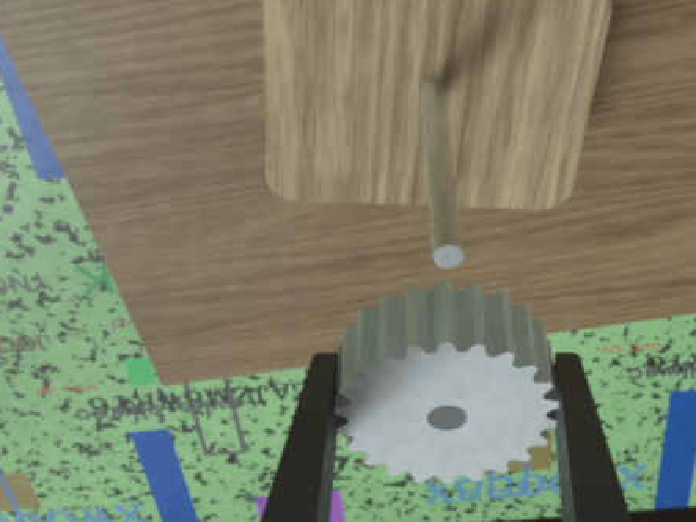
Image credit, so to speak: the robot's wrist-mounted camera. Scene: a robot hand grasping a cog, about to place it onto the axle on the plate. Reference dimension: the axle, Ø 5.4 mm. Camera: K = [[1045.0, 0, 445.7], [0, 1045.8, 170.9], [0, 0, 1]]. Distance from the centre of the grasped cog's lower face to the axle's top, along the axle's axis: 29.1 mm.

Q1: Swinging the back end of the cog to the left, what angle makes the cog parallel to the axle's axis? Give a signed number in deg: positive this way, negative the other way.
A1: -2

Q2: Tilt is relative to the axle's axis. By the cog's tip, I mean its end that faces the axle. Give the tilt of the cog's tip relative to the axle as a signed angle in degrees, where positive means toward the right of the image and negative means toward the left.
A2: +2°

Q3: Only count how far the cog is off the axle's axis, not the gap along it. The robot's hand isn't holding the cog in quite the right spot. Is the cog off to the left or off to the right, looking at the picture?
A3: It's off to the left.

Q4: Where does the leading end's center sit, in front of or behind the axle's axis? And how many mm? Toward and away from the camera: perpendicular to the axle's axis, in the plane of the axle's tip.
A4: 7.1 mm in front

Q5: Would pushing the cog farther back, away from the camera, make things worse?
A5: No

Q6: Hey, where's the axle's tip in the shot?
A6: (448, 256)

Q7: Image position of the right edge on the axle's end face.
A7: (463, 255)

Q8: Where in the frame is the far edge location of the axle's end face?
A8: (449, 267)

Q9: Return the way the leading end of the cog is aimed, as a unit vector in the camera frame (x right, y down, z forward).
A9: [-0.03, -0.63, 0.77]

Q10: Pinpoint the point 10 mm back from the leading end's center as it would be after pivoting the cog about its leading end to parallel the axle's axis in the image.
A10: (449, 408)

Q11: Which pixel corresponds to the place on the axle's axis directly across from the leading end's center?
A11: (460, 385)

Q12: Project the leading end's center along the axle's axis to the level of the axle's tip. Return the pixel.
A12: (434, 227)

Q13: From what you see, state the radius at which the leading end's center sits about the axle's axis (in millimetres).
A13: 7.4

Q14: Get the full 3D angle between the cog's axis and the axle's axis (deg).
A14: 2
